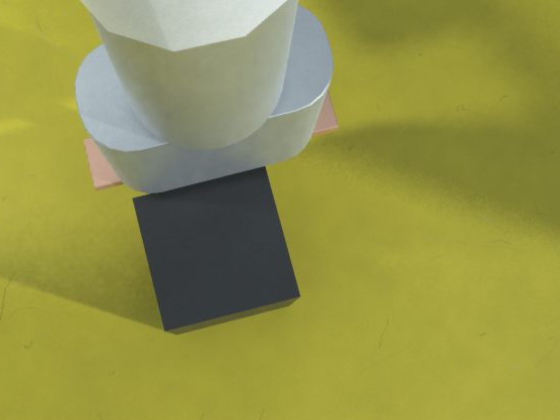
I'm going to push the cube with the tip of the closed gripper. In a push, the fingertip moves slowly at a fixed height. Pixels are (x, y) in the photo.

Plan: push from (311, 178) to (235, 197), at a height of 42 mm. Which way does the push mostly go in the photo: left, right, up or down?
left

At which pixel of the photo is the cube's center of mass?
(217, 256)

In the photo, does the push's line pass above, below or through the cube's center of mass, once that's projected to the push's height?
Above it

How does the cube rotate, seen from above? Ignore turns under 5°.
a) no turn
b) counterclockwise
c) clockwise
b
